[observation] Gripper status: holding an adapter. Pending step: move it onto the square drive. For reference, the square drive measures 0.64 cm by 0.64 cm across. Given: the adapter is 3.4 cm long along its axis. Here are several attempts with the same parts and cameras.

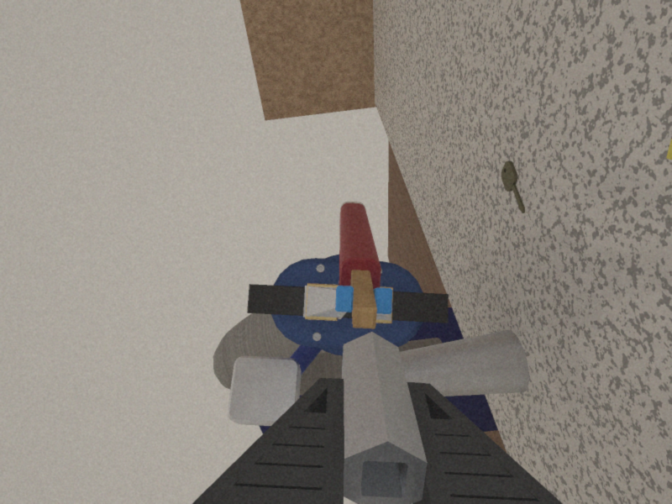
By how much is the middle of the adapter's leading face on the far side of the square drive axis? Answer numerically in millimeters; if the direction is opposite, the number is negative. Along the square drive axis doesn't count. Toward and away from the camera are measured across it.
0.0

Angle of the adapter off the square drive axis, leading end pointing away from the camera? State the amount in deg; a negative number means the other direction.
0

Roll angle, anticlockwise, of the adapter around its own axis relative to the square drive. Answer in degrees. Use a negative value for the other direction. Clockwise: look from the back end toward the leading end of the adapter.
0
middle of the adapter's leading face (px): (369, 359)
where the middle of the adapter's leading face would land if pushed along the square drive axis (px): (364, 319)

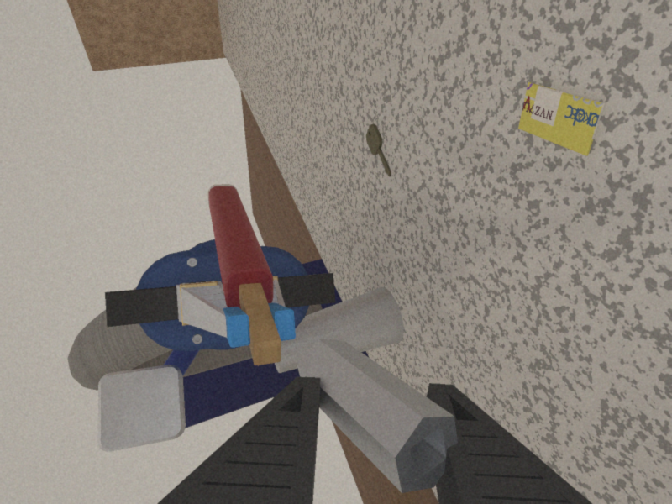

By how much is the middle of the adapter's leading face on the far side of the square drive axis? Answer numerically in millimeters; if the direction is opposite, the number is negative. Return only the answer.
3.3

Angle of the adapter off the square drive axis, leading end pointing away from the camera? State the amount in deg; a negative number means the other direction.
6

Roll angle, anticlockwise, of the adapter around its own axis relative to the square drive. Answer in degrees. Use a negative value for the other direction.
12
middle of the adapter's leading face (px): (324, 365)
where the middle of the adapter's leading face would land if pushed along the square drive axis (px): (315, 347)

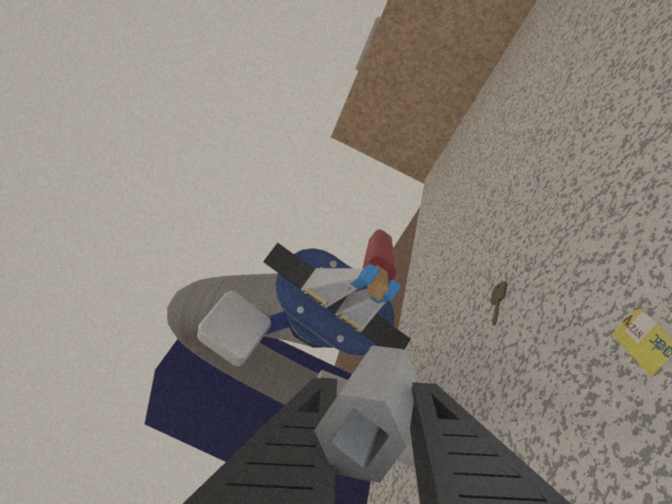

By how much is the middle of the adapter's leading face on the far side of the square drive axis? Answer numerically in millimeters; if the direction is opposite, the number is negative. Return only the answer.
-0.3

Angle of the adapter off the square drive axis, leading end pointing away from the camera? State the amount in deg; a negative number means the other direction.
9

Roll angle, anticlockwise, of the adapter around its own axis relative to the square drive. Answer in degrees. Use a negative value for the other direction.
3
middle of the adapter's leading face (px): (385, 373)
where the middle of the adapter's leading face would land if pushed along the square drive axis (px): (385, 291)

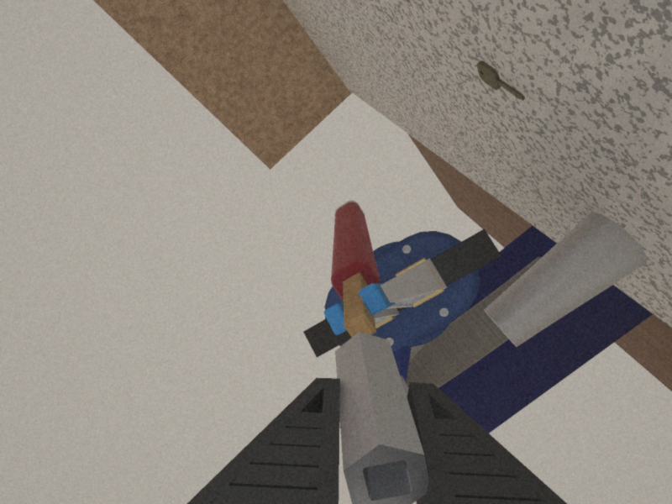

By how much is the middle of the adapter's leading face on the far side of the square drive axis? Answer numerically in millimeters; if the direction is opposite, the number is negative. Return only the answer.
1.1

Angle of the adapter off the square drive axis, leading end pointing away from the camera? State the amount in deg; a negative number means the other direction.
-1

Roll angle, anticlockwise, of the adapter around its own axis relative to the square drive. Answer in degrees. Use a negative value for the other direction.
-20
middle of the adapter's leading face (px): (364, 358)
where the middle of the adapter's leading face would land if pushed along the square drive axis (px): (362, 333)

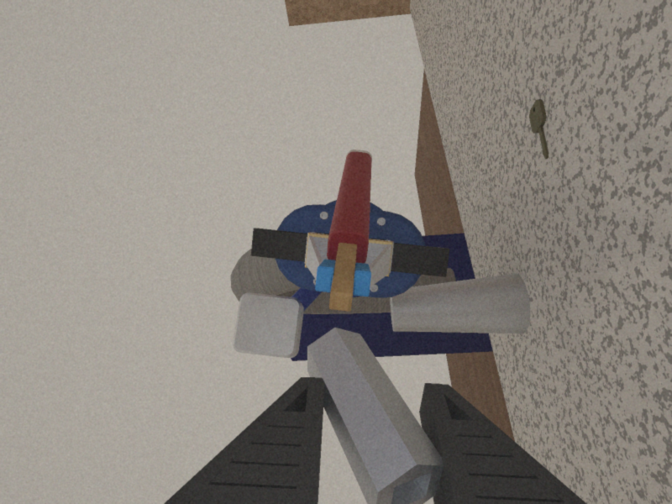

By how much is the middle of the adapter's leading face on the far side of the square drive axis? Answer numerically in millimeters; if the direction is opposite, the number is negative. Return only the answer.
-5.8

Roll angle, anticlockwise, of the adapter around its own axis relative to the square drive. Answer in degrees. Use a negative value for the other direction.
2
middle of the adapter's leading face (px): (333, 351)
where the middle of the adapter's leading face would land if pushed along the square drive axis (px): (341, 286)
